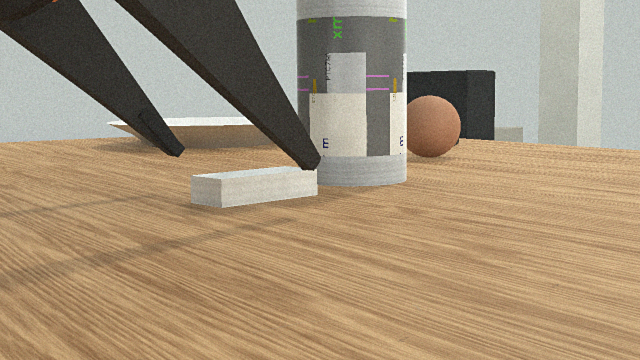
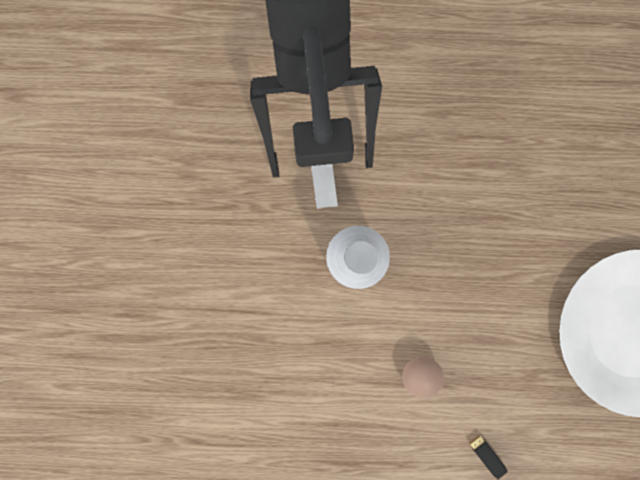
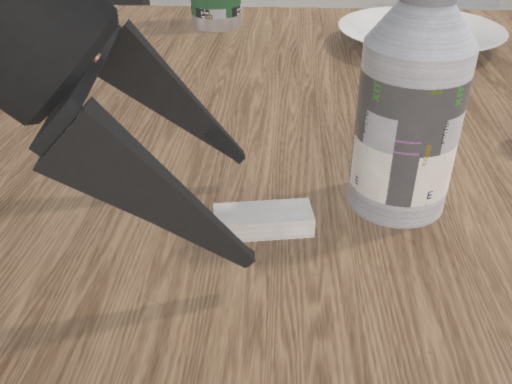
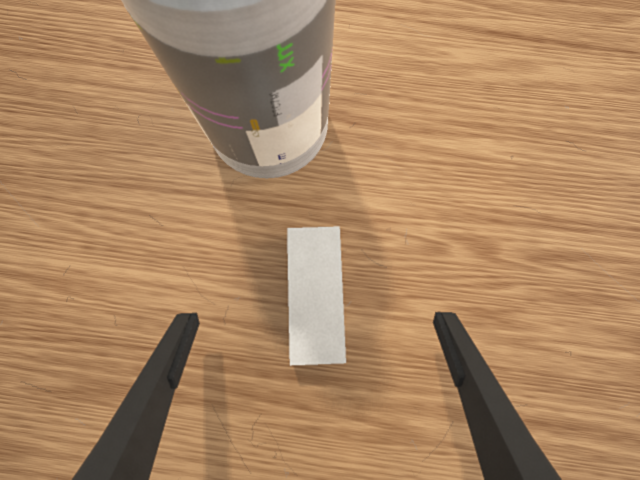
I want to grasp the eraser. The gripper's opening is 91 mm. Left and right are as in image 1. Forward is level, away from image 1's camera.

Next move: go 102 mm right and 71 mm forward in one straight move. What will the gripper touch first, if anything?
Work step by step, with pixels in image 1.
Path of the gripper's tip: [238, 158] to [445, 144]
Height above the table: 19 mm to 19 mm
After 67 mm, a finger hits the bottle at [299, 141].
Answer: The bottle
